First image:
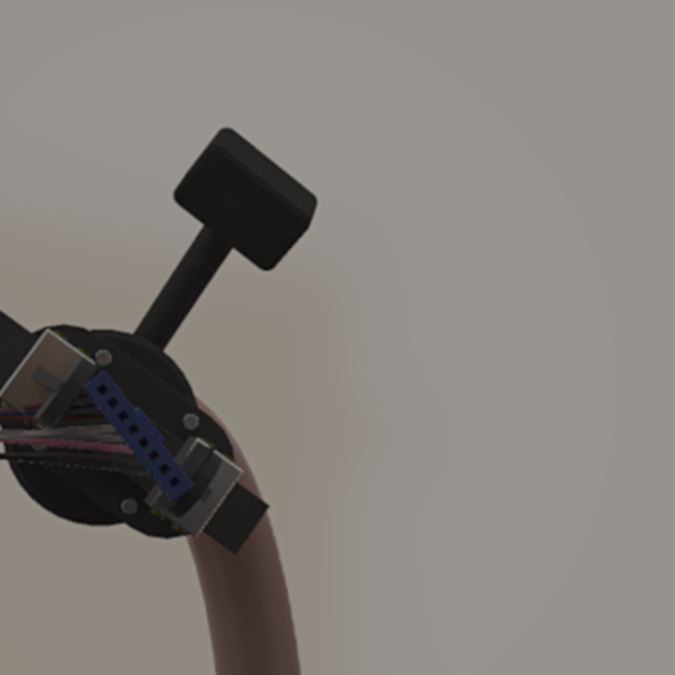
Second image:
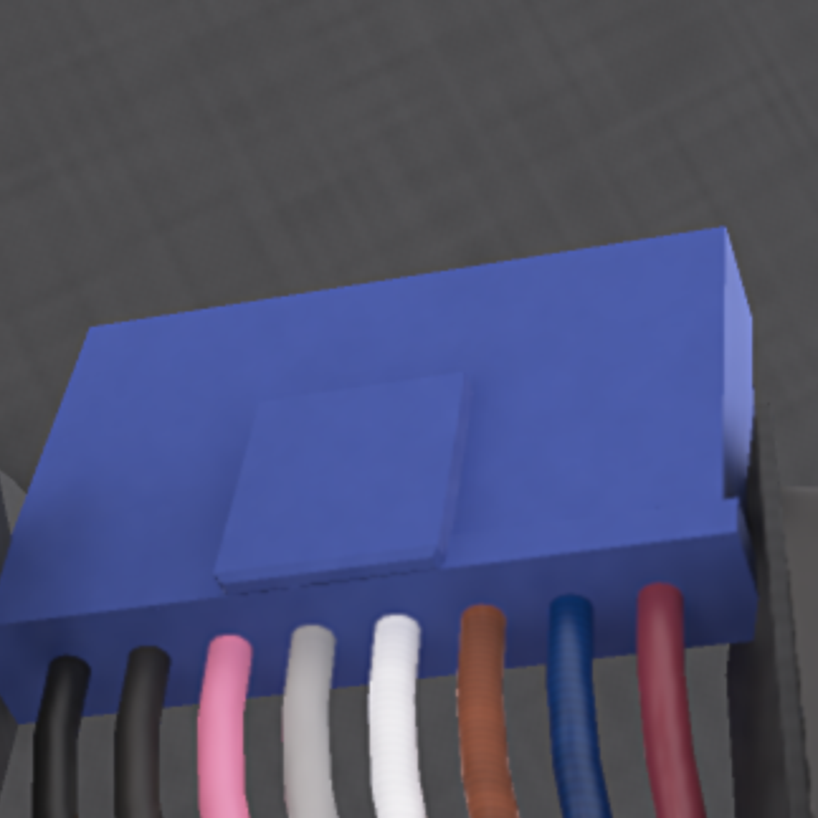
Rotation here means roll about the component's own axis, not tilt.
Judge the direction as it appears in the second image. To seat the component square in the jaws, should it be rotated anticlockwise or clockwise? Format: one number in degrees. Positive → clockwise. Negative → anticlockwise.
+16
